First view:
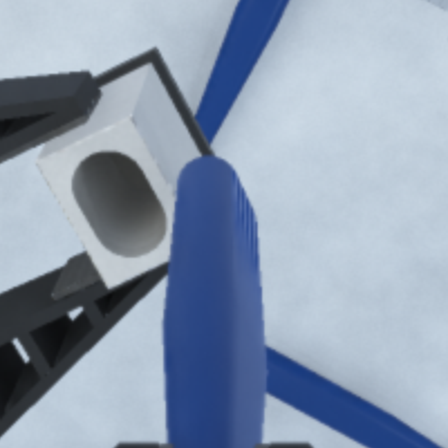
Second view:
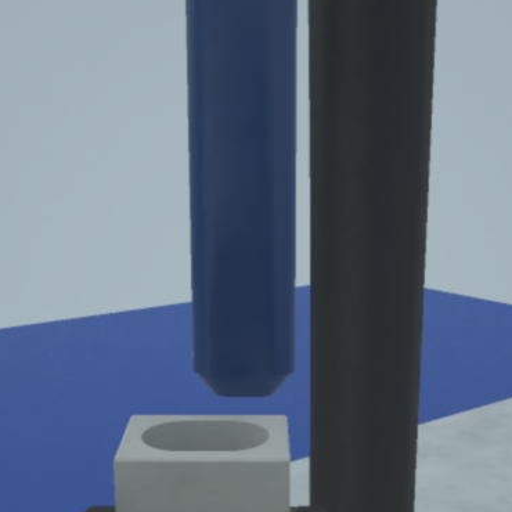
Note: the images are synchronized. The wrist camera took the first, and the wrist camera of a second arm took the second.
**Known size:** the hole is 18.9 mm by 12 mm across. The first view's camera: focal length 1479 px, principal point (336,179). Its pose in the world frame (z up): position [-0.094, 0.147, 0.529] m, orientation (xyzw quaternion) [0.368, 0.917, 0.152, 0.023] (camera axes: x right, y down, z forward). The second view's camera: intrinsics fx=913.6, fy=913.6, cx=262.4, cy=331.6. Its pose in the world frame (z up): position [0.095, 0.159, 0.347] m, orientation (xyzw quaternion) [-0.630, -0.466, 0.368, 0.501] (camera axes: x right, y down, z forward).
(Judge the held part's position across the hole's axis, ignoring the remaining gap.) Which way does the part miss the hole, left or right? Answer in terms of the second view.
right

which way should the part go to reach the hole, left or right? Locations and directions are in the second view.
left

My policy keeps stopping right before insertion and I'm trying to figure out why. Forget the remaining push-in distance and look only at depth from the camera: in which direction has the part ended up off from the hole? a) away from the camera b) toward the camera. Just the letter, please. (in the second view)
a

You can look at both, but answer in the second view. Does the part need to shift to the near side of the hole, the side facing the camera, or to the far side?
near

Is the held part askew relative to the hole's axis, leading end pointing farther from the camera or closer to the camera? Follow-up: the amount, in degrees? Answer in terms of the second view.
closer, 2°

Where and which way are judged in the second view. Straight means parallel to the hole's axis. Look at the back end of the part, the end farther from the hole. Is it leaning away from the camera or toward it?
Away

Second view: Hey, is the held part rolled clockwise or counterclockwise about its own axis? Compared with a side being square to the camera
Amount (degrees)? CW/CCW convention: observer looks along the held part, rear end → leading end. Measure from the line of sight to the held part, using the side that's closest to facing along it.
clockwise, 4°

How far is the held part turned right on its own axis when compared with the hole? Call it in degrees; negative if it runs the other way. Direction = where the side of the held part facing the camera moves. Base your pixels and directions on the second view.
-3
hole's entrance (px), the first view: (119,204)
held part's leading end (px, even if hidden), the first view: (217,196)
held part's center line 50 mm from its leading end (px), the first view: (215,314)
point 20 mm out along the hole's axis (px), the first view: (105,248)
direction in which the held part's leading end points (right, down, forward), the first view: [-0.07, -0.29, 0.96]
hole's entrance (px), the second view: (205,435)
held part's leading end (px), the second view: (244,391)
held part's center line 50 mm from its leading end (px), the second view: (241,71)
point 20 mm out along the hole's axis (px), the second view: (203,302)
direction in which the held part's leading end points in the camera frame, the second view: [0.00, 0.97, 0.22]
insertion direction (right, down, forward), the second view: [0.00, 0.96, 0.26]
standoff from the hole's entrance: 1.6 mm
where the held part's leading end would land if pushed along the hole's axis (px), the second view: (244,401)
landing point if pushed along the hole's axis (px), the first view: (217,193)
